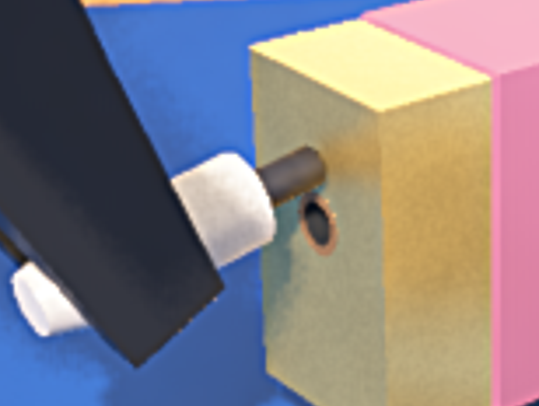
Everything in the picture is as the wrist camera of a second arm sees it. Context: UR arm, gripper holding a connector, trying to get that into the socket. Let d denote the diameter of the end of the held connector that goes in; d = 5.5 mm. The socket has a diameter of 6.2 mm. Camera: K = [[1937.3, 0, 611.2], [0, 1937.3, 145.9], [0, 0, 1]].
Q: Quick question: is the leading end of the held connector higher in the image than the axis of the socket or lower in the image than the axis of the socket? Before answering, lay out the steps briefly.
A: Tip at (317, 162), socket at (317, 223)
Gap along the axis ≈ 0.5 mm
Pushed straight in, it lands at (321, 161)
Its miss has a component of 58.4 px up in the image
Scale that way ≈ 7.69 px/mm
Offset = 58.4 / 7.69 = 7.6 mm
Answer: Higher
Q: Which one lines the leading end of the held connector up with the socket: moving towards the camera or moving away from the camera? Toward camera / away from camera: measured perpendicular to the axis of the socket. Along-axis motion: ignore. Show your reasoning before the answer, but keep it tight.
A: Tip at (317, 162), socket at (317, 223)
Gap along the axis ≈ 0.5 mm
Pushed straight in, it lands at (321, 161)
Its miss has a component of 21.7 px towards the camera
Scale that way ≈ 3.89 px/mm
Offset = 21.7 / 3.89 = 5.6 mm
Answer: Away
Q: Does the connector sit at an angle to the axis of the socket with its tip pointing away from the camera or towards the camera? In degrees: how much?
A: 5° towards
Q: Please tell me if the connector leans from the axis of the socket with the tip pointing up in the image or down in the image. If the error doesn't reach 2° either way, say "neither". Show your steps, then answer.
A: Tip at (317, 162)
30 mm back along its center line: (113, 264)
If it were straight, that would be at (107, 224)
The difference has a component of 39.6 px down in the image
At about 8.35 px/mm, that's 39.6 / 8.35 = 4.7 mm
Its tail end leans asin(4.7 / 30) = 9° that way, so its tip points up in the image
Answer: Up
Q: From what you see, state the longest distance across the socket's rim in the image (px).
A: 47
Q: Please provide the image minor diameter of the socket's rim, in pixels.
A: 24
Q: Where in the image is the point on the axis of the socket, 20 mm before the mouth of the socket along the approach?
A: (183, 266)
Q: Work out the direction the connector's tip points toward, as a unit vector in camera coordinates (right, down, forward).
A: [0.74, -0.41, 0.54]
